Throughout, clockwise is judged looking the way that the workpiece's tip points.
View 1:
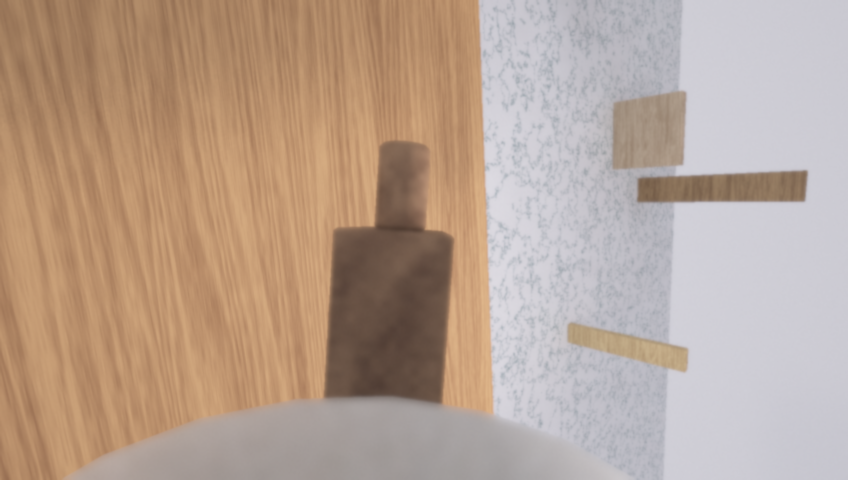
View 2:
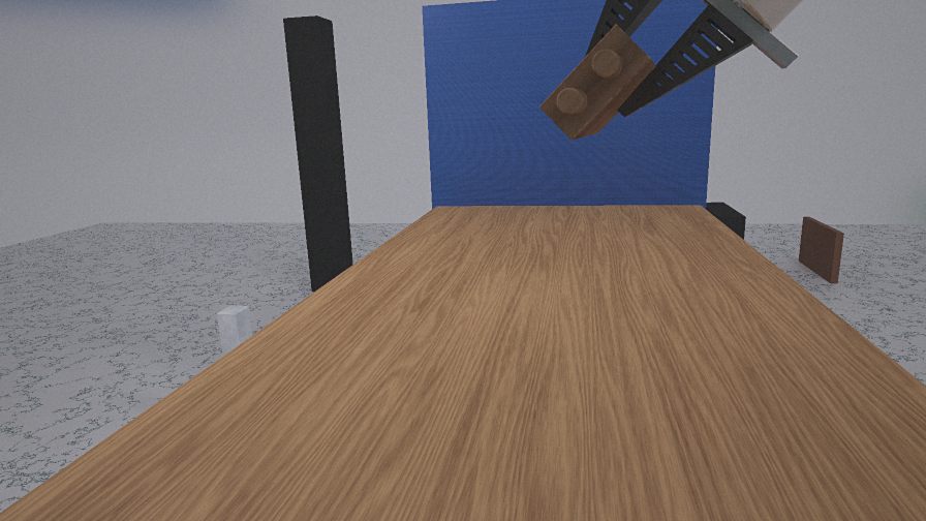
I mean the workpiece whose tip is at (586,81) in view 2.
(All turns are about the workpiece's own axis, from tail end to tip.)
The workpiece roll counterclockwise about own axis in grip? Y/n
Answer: yes
